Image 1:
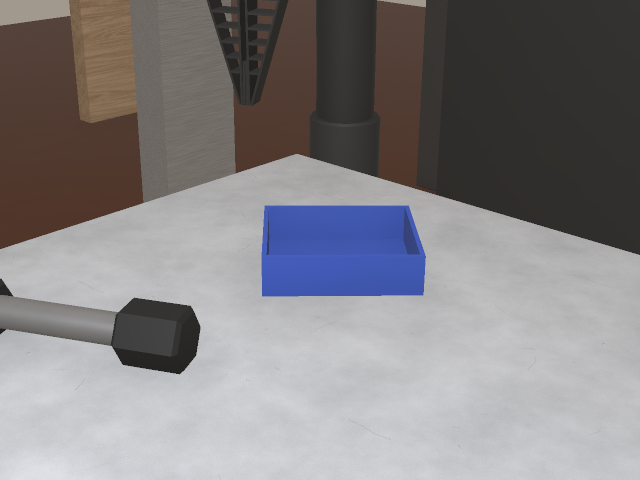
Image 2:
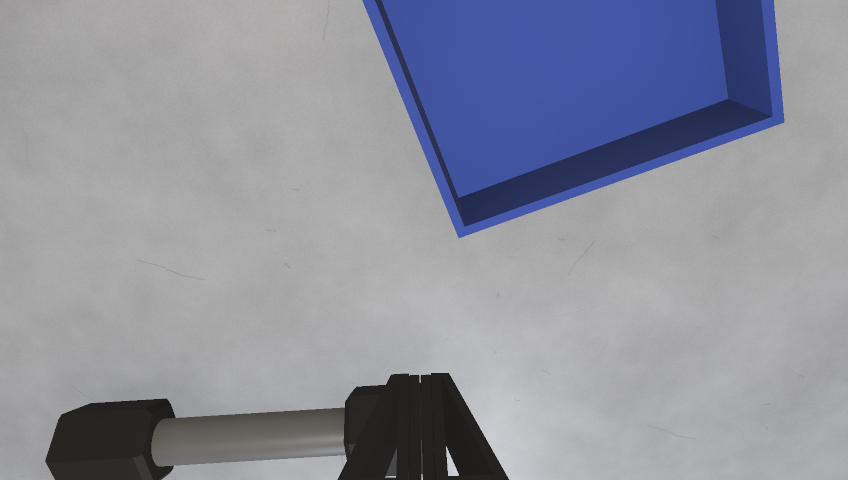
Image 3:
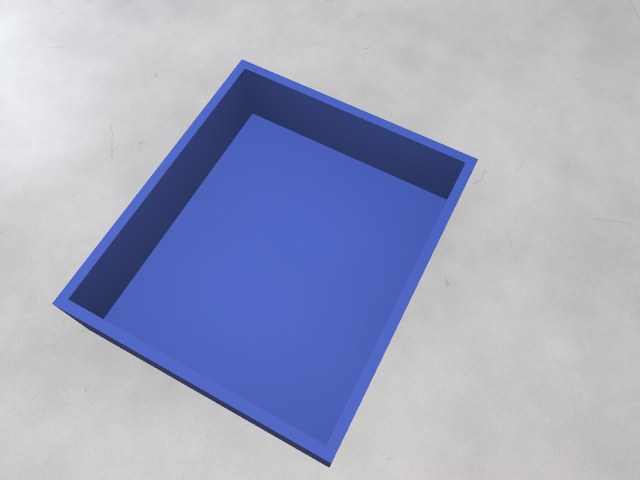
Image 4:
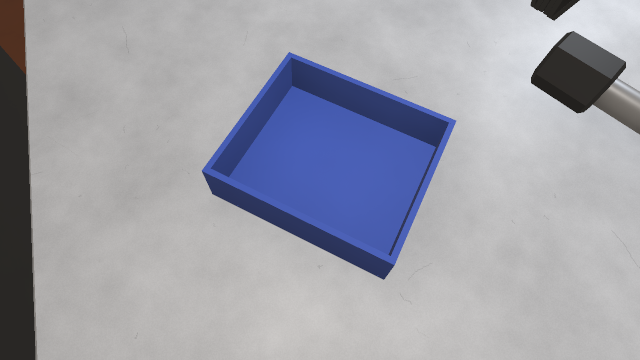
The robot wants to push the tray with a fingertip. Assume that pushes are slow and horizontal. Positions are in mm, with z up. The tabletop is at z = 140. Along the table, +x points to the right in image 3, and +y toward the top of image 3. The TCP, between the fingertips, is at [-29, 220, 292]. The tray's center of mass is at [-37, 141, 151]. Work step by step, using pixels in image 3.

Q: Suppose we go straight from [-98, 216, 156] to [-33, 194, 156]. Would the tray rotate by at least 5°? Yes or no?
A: Center of mass: [282, 251]
Path: [159, 102] to [295, 141]
Looking along the push, its line passes 51 mm left of the center of mass.
Pushing on the left turns it clockwise.
Answer: Yes
